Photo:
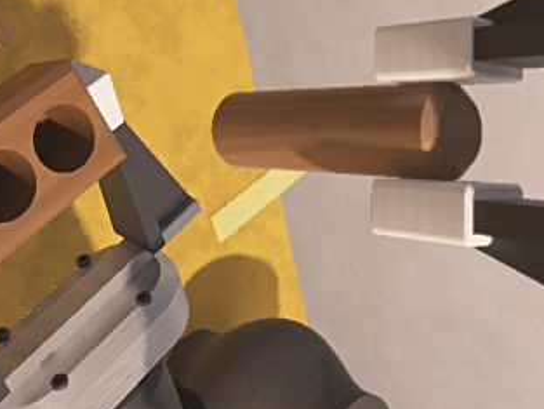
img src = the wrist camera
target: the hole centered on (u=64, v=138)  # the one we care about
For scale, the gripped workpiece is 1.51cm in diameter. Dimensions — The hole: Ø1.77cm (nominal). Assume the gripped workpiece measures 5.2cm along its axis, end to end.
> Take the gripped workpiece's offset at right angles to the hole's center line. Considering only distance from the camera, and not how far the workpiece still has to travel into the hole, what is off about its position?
It is too far from the camera
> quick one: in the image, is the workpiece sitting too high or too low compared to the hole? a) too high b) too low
a
